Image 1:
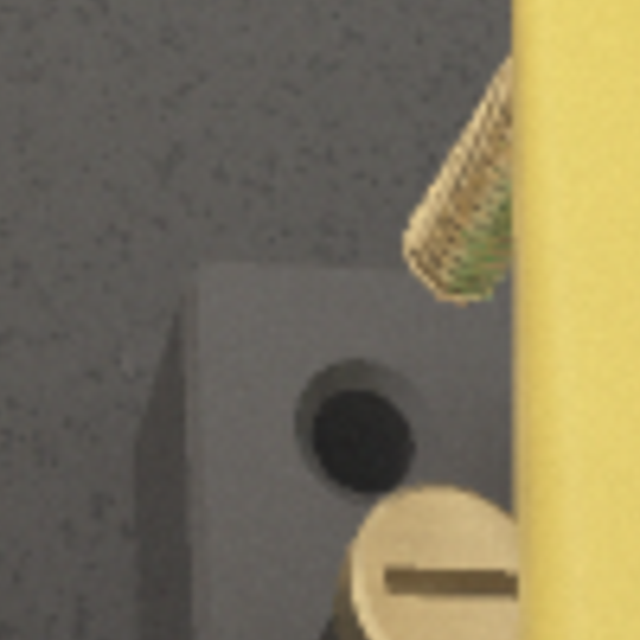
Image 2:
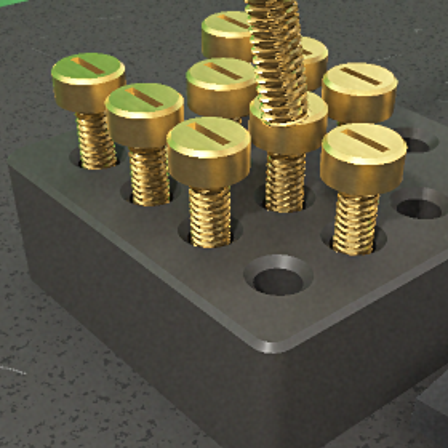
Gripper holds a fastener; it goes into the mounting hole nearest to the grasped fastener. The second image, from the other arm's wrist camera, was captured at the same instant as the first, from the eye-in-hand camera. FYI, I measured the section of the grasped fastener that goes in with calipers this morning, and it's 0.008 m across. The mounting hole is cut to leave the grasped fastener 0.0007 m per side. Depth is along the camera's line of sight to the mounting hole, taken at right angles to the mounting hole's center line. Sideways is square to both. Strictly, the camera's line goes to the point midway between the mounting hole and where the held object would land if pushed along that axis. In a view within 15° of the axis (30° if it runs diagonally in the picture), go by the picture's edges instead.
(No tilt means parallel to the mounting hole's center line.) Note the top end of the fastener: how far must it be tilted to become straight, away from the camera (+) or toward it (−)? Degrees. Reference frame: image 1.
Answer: -9°

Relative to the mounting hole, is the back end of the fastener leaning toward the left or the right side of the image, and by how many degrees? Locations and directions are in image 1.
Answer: Toward the right side, 3 degrees

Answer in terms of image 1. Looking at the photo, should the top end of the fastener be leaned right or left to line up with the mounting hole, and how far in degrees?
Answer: Left, 3°
